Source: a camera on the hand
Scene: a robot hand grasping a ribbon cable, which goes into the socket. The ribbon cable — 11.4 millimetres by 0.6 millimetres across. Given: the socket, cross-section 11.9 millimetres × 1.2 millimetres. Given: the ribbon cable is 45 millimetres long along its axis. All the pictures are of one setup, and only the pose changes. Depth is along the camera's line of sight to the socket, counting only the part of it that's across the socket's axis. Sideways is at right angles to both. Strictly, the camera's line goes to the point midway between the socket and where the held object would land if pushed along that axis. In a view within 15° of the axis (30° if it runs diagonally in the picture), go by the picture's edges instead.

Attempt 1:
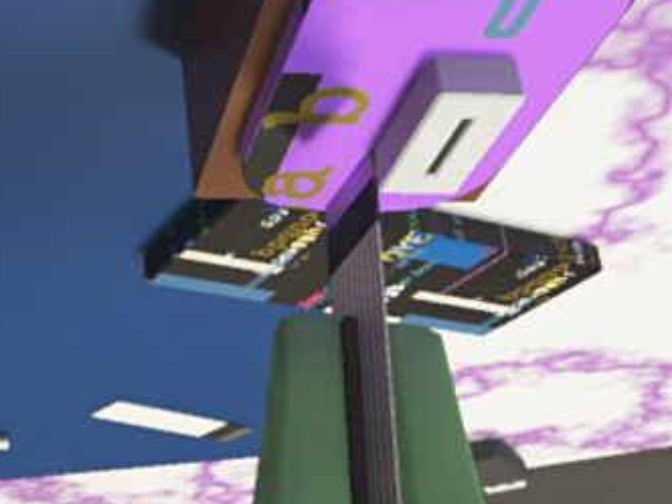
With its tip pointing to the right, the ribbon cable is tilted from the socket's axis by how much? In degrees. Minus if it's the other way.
4
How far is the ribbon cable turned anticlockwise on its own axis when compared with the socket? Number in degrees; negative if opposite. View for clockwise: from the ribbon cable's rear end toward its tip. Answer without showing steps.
-10

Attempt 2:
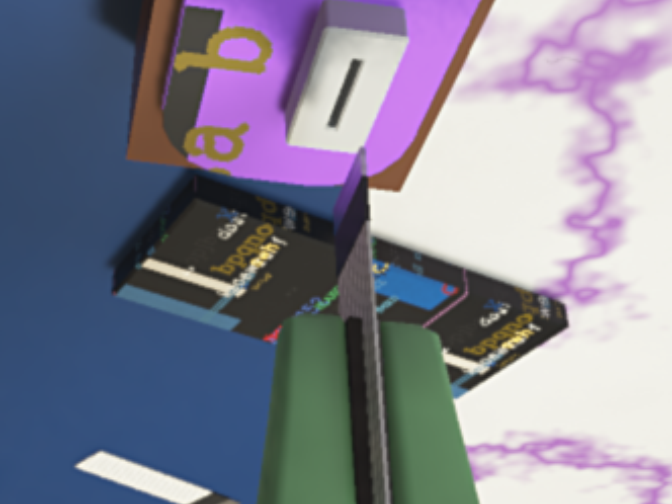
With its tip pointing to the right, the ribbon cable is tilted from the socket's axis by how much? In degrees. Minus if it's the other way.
0
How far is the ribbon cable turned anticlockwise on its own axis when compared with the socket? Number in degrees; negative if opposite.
0

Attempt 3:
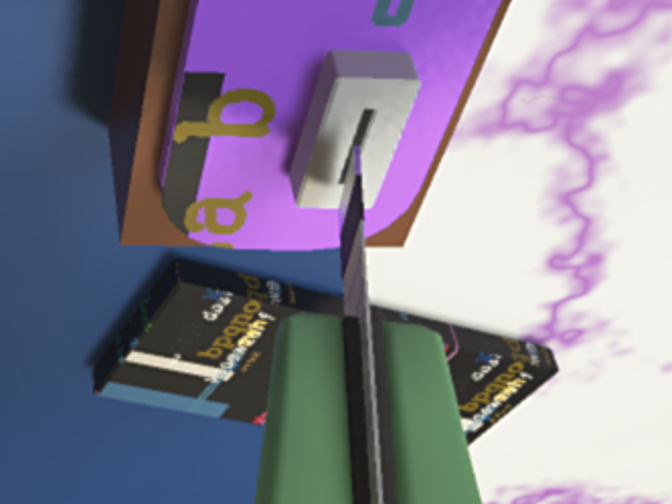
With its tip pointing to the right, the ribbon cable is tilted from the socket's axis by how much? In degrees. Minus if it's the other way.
9
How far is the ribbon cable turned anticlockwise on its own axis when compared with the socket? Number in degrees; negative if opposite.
6

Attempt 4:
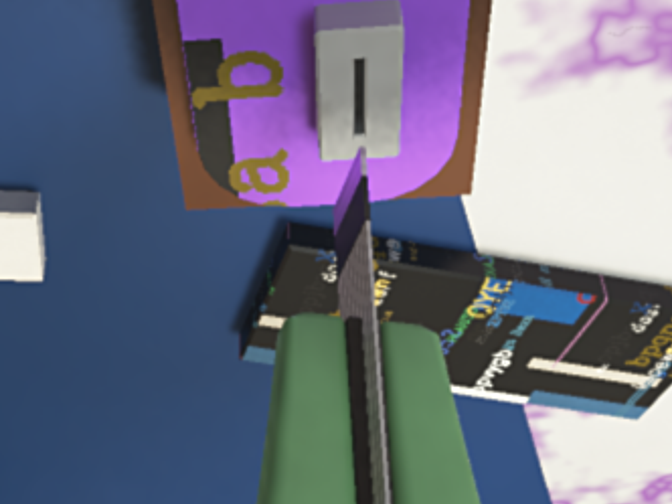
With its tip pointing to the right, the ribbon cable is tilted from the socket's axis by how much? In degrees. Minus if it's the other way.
1
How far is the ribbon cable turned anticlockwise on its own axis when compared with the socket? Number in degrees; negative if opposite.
-15

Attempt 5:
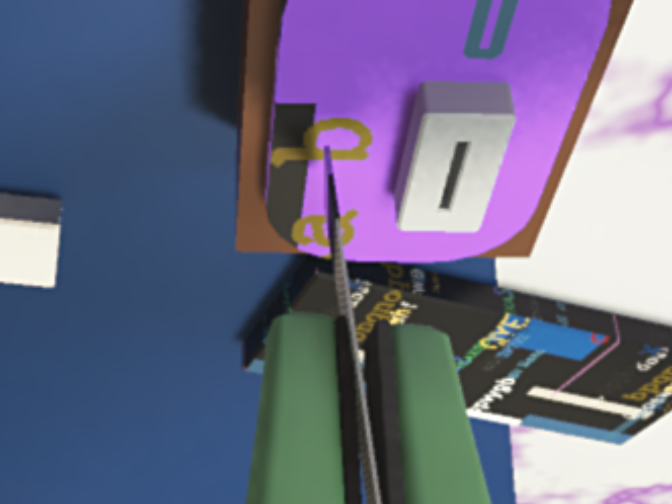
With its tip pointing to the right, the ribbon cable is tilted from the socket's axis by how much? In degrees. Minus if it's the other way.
-4
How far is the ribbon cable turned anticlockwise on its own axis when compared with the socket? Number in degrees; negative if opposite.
6

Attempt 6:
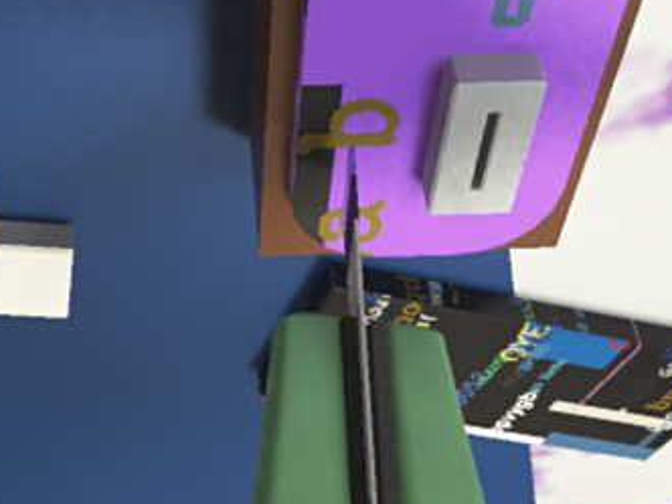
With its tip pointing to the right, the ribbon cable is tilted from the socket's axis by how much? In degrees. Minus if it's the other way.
4
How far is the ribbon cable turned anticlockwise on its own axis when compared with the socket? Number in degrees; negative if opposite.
2

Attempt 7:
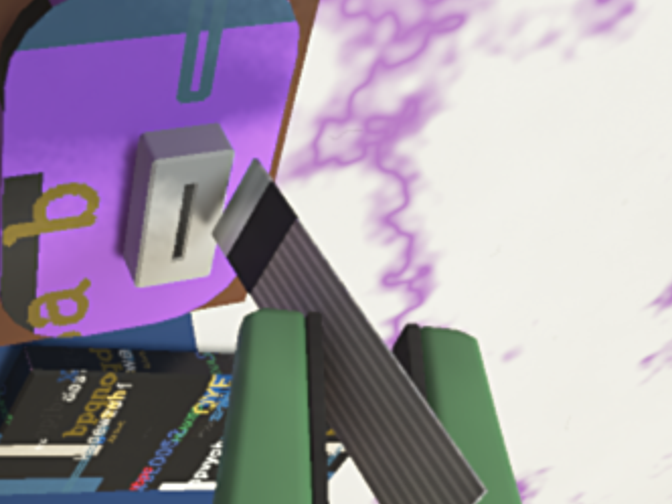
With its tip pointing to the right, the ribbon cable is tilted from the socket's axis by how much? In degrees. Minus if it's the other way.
-4
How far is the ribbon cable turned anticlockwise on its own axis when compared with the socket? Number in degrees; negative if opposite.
-18

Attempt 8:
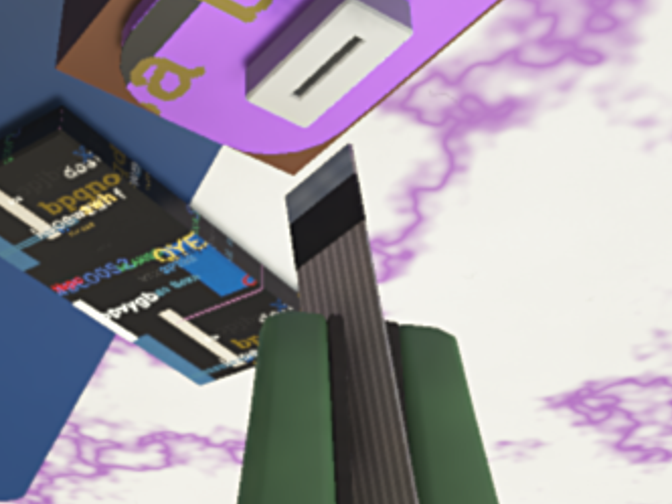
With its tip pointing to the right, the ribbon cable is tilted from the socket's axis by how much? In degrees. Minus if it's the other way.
-6
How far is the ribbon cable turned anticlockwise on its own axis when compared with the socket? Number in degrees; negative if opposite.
0
